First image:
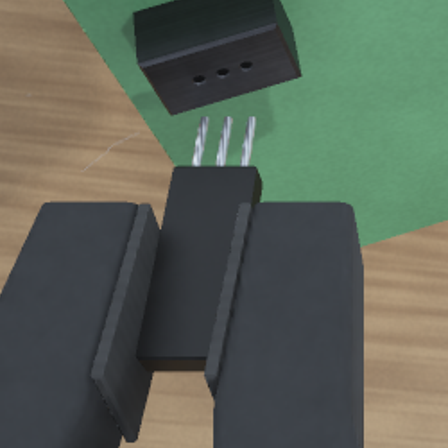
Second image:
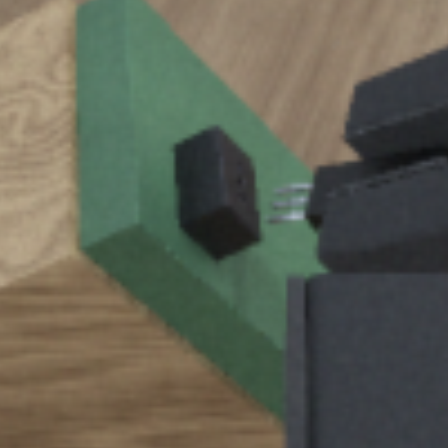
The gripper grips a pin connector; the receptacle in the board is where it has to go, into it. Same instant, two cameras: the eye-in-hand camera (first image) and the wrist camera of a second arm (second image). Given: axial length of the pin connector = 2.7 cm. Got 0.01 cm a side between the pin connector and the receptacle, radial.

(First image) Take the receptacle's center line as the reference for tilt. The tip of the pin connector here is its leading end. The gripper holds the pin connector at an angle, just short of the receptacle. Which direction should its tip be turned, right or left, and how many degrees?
Left, 15 degrees
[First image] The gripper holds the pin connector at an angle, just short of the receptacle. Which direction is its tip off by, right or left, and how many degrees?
Right, 15 degrees
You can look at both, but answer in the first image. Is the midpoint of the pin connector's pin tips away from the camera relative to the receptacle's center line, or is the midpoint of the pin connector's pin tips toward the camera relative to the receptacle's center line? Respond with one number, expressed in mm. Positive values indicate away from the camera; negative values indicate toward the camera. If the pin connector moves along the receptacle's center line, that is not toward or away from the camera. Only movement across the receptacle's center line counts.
5.9
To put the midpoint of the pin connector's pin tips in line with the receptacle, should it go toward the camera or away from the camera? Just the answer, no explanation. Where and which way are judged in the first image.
toward
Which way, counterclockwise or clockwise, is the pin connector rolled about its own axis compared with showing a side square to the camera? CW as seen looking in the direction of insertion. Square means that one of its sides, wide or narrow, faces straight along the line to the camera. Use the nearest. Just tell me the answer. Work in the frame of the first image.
counterclockwise
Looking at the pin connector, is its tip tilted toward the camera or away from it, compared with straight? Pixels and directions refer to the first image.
toward
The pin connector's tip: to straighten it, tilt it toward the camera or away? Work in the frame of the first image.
Away, by 6°.
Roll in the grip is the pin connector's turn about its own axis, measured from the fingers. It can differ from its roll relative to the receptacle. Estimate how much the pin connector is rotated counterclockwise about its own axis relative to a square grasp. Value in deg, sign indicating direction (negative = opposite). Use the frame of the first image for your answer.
0
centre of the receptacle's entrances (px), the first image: [222, 73]
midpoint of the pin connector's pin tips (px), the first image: [228, 118]
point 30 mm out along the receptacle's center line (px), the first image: [259, 330]
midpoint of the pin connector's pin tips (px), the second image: [273, 206]
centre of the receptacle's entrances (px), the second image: [240, 181]
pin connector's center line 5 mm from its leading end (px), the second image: [304, 201]
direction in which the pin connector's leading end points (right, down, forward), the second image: [-0.86, 0.20, 0.47]
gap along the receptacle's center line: 1.6 mm
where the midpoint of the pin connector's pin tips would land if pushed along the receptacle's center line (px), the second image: [263, 210]
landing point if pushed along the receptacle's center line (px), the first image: [226, 107]
